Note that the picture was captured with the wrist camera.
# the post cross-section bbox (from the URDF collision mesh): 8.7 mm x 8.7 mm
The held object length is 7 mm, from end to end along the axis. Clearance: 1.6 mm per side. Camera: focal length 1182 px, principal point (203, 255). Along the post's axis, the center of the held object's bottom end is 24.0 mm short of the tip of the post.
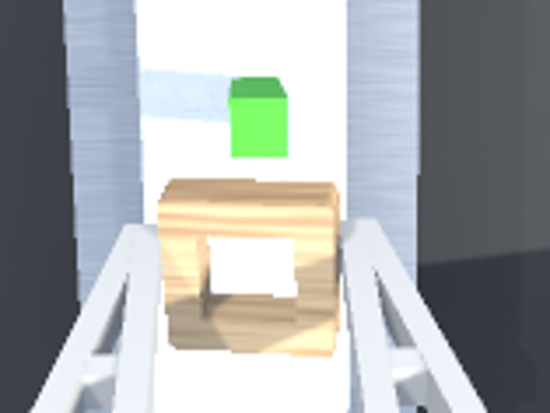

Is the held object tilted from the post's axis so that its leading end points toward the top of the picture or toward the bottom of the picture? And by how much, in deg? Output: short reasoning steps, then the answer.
Leading end at (255, 254)
10 mm back along its center line: (242, 294)
If it were straight, that would be at (256, 271)
The difference has a component of 24.5 px toward the bottom of the picture
At about 8.16 px/mm, that's 24.5 / 8.16 = 3.0 mm
Its rear end leans asin(3.0 / 10) = 17° that way, so its leading end points toward the top of the picture
Final answer: up, 17°
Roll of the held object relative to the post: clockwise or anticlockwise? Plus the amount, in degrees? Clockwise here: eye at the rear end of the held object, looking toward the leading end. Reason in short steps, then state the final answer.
Across its leading end, its midline runs from (174, 250) to (339, 257)
Matched to the post, that would run from (174, 250) to (339, 257)
So it's rolled about 0°
Final answer: 0°
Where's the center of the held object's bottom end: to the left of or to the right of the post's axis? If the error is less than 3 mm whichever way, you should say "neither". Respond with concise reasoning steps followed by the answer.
Leading end at (255, 254), post at (259, 128)
Gap along the axis ≈ 24.0 mm
Pushed straight on, it lands at (253, 220)
Its miss has a component of 4.4 px to the left
Scale that way ≈ 6.88 px/mm
Offset = 4.4 / 6.88 = 0.6 mm
Final answer: neither
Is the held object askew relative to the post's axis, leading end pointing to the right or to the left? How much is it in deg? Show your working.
Leading end at (255, 254)
10 mm back along its center line: (242, 294)
If it were straight, that would be at (256, 271)
The difference has a component of 14.2 px to the left
At about 8.4 px/mm, that's 14.2 / 8.4 = 1.7 mm
Its rear end leans asin(1.7 / 10) = 10° that way, so its leading end points to the right
Final answer: right, 10°
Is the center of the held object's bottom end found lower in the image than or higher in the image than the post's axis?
lower
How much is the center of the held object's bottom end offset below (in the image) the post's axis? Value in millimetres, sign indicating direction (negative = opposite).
13.4
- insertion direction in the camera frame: [0.03, -0.21, 0.98]
